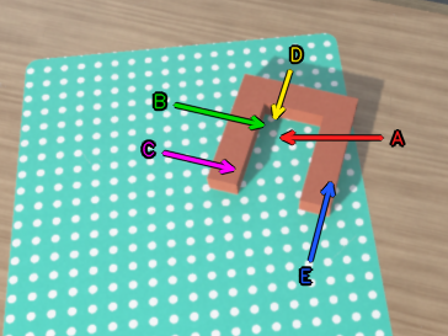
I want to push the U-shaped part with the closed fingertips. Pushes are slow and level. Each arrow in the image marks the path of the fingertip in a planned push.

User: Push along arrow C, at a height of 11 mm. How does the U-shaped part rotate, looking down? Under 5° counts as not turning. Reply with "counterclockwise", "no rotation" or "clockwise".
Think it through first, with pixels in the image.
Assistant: The push goes from (164, 153) to (232, 169).
In the image, it goes mostly right.
The center of mass is at (287, 134).
The push's line passes below the center of mass.
Pushing right, below the center of mass, turns it counterclockwise.
Answer: counterclockwise
